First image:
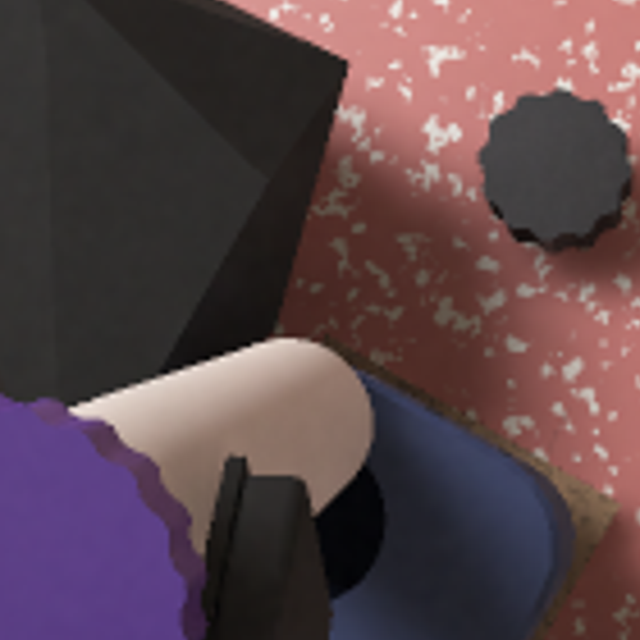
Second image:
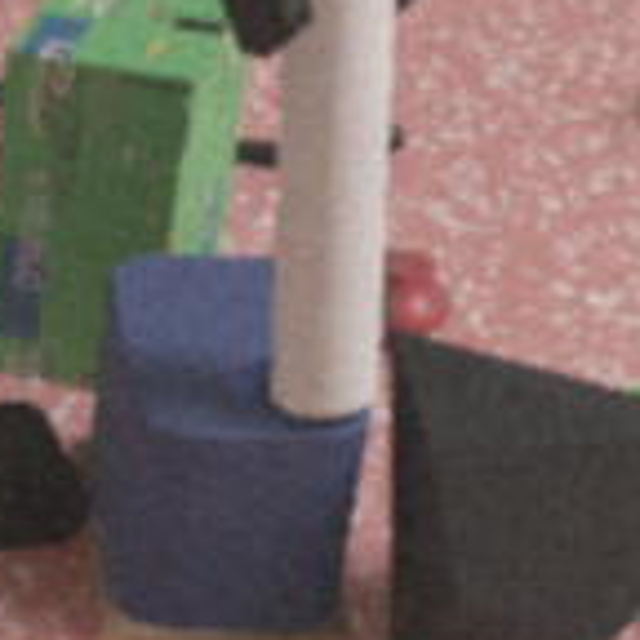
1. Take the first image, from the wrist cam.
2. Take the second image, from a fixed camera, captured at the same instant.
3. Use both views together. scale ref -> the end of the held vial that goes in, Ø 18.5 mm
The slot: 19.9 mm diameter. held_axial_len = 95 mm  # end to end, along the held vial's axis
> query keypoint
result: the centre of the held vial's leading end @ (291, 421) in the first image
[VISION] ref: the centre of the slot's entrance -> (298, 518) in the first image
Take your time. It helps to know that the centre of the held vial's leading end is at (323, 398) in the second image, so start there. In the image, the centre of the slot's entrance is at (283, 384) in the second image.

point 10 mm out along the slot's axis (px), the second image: (291, 336)
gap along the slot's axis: 2.2 mm
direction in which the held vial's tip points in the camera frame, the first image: [-0.02, 0.01, 1.00]
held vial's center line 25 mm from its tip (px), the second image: (328, 269)
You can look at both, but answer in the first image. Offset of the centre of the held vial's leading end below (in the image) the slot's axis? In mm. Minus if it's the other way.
-10.8
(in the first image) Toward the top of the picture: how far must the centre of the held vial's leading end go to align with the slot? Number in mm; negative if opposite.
-10.8
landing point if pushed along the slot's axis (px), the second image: (321, 409)
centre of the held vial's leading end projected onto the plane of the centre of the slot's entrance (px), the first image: (295, 422)
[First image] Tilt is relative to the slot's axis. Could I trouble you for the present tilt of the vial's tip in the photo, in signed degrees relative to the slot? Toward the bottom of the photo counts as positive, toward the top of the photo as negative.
-9°
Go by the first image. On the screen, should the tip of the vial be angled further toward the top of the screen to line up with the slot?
No
